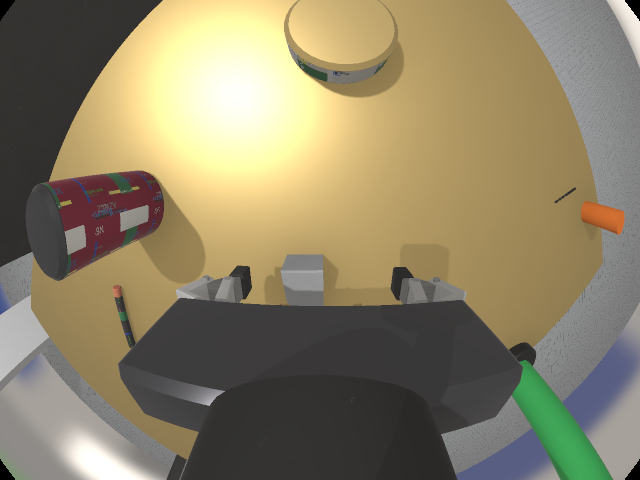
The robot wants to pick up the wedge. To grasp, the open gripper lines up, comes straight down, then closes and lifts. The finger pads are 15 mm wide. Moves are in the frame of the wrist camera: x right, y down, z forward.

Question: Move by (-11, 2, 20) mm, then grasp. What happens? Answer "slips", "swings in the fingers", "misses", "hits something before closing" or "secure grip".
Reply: secure grip
